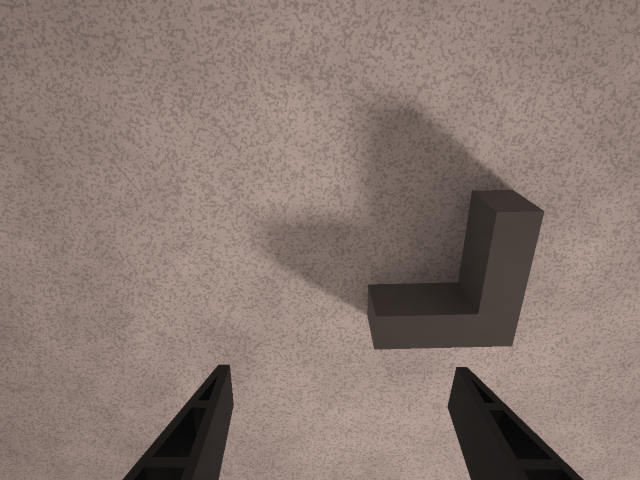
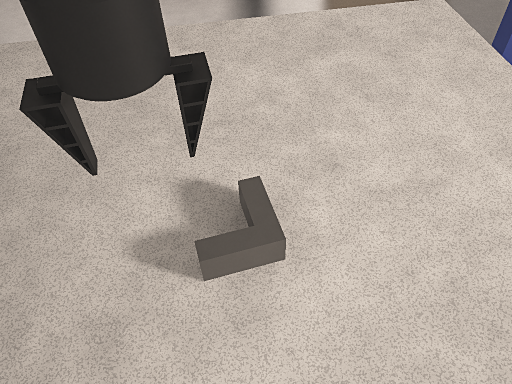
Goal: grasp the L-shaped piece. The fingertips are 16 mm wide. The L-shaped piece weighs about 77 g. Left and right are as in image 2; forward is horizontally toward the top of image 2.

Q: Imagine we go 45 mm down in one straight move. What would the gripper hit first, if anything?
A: Nothing
